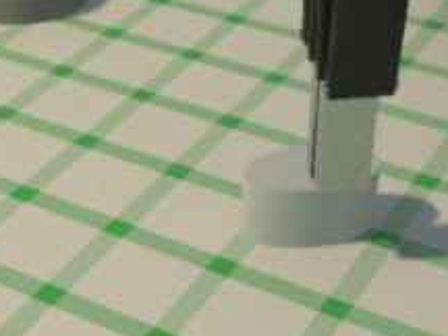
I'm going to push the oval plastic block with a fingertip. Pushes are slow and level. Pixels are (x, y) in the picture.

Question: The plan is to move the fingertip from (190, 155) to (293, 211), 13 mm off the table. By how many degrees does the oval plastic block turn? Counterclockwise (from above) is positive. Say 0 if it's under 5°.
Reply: 42
